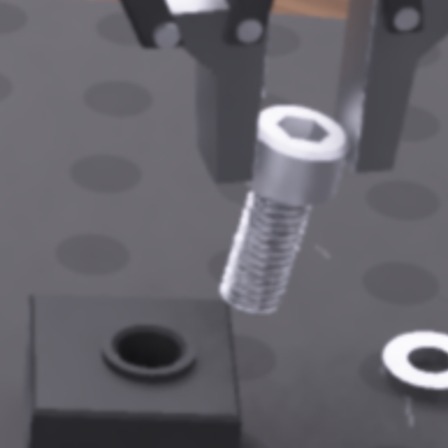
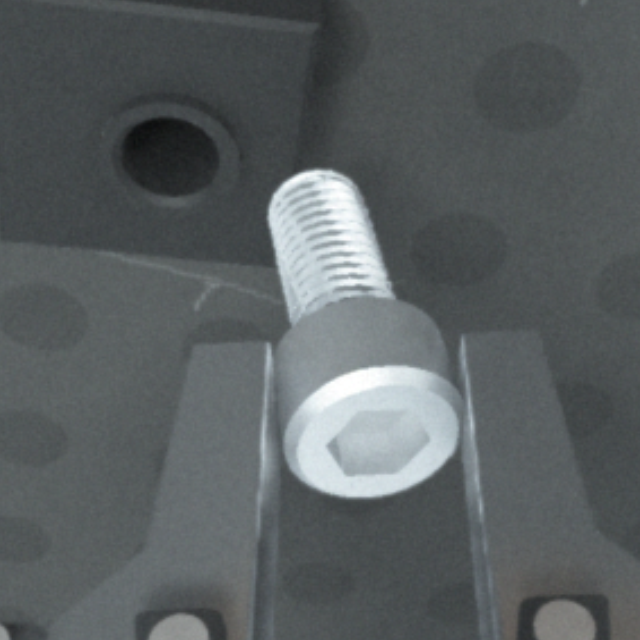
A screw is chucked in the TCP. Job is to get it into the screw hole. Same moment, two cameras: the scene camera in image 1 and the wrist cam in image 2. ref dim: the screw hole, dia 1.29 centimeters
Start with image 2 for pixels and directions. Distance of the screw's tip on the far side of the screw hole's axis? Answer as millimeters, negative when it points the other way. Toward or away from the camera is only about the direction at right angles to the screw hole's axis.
-3
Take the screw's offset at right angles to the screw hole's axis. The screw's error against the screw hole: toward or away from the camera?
Toward
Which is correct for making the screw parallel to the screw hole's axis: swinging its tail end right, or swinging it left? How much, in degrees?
Left, 10°
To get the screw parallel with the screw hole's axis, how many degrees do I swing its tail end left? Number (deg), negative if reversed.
10
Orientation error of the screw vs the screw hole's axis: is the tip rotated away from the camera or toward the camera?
Away
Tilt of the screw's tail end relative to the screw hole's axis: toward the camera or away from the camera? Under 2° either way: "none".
Toward
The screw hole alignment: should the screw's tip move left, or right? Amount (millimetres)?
Left, 19 mm
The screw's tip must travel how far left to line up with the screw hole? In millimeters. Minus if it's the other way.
19
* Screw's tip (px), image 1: (249, 298)
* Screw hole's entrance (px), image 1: (149, 346)
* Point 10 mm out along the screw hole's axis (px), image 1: (152, 304)
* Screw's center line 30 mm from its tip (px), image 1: (290, 167)
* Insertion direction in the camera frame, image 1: [0.03, 0.81, 0.59]
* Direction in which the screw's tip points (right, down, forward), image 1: [-0.15, 0.81, 0.56]
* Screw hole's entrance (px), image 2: (169, 162)
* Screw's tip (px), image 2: (315, 206)
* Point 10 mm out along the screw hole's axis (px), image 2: (160, 211)
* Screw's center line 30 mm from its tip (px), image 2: (361, 380)
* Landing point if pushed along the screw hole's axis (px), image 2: (316, 158)
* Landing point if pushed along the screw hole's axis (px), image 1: (244, 340)
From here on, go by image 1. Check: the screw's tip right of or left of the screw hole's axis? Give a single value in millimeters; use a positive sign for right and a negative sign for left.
18
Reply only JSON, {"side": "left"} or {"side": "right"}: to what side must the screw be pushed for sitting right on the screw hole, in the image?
{"side": "left"}
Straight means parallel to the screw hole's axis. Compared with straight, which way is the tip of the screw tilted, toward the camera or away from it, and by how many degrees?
Toward the camera, 4°
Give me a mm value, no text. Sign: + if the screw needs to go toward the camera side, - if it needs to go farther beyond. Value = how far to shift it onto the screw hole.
5
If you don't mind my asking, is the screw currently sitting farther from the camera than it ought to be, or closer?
farther
